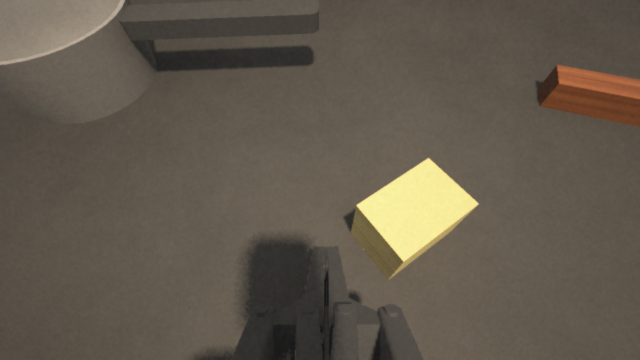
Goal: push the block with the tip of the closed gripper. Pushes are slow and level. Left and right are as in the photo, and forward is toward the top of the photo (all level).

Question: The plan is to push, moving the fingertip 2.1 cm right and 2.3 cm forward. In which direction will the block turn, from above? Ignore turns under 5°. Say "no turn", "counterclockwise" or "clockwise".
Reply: clockwise
